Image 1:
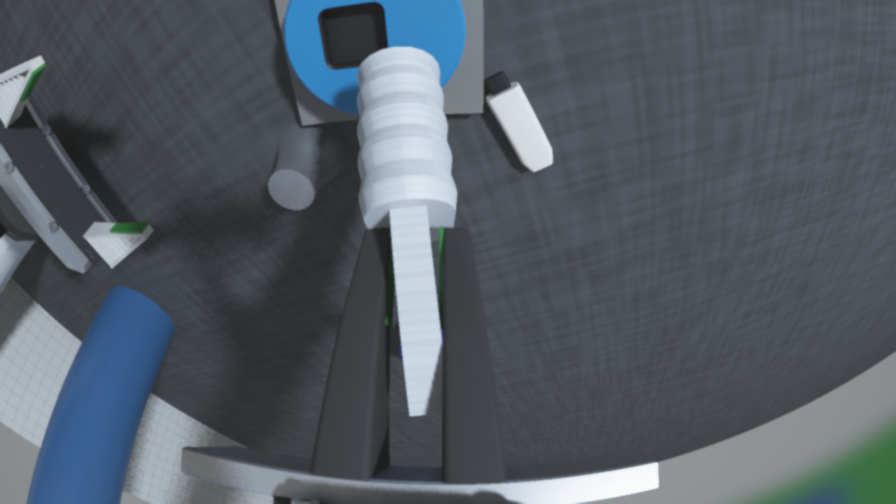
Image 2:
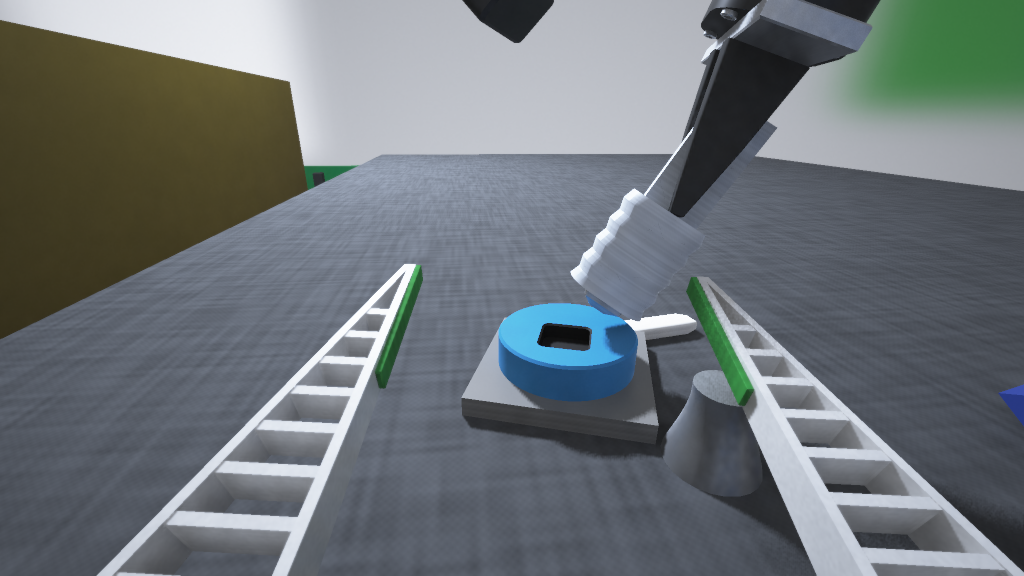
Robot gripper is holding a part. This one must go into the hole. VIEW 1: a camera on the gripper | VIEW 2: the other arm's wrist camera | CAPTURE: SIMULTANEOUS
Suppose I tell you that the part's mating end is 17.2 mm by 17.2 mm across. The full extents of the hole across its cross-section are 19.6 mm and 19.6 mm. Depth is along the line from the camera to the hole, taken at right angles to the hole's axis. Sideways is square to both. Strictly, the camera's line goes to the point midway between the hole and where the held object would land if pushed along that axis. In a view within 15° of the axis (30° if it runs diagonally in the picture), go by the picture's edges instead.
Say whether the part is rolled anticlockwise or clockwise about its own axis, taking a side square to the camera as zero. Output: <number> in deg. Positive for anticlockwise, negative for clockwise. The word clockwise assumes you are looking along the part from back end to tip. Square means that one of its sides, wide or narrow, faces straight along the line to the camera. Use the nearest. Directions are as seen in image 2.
9

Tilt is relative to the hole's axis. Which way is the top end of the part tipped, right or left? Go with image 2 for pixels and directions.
It's tipped right.

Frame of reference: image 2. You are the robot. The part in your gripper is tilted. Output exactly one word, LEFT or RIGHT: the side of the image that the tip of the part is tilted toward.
LEFT

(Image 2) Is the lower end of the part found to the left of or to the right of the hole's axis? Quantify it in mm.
12 mm right

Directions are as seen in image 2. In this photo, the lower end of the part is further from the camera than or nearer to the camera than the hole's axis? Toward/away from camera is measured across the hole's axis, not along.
further

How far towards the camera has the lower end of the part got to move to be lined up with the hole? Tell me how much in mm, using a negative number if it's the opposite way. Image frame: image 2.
14

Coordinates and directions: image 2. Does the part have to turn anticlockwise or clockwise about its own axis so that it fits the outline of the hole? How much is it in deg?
2° anticlockwise
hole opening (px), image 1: (353, 36)
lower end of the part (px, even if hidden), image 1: (399, 74)
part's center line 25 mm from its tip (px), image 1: (404, 143)
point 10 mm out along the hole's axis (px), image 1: (345, 44)
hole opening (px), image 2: (565, 336)
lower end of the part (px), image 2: (596, 306)
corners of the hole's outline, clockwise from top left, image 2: (545, 323), (590, 327), (588, 350), (537, 344)
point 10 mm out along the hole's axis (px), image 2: (566, 314)
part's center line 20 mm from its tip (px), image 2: (625, 269)
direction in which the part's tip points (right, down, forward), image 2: [-0.52, 0.79, 0.33]
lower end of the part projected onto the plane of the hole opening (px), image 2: (595, 323)
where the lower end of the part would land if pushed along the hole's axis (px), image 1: (401, 66)
